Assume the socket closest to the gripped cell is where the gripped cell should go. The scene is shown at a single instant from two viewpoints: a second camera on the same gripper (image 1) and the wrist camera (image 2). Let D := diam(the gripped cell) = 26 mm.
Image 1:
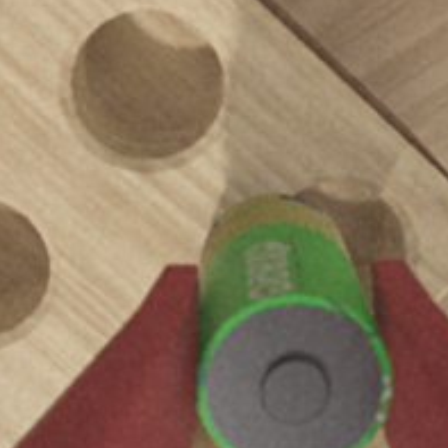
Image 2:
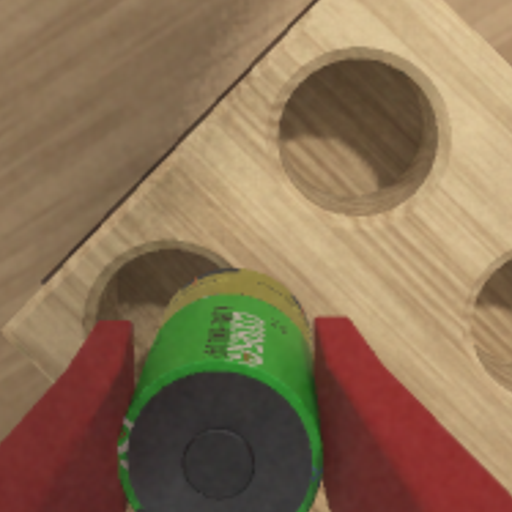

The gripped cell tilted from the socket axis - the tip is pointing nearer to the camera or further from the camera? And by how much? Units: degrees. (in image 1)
1 deg further

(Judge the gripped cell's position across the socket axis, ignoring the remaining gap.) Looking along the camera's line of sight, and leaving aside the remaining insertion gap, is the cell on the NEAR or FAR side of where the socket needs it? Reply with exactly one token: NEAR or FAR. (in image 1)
NEAR
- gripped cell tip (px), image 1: (273, 263)
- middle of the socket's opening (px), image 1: (334, 256)
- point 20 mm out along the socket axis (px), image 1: (350, 297)
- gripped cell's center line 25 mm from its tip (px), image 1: (282, 316)
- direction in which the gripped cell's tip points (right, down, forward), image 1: [-0.03, -0.17, 0.98]
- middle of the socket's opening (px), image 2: (170, 327)
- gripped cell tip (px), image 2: (234, 342)
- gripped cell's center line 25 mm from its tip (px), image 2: (228, 392)
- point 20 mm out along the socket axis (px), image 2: (155, 361)
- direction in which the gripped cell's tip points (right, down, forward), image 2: [0.08, -0.12, 0.99]
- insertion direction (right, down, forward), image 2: [0.10, -0.11, 0.99]
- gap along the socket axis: 0.51 cm
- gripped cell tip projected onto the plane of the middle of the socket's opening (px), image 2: (236, 333)
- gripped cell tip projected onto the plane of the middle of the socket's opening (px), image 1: (271, 253)
